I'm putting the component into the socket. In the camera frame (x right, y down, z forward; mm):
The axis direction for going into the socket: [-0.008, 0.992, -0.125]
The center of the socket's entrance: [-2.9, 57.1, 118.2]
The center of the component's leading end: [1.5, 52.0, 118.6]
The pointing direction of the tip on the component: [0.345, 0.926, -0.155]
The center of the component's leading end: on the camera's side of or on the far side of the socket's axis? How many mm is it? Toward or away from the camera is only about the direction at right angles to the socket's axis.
0 mm
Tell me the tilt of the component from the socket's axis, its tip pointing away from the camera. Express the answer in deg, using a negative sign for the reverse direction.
-2
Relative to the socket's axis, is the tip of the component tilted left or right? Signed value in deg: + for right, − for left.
+21
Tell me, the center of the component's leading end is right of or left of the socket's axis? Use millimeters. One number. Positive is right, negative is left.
+4
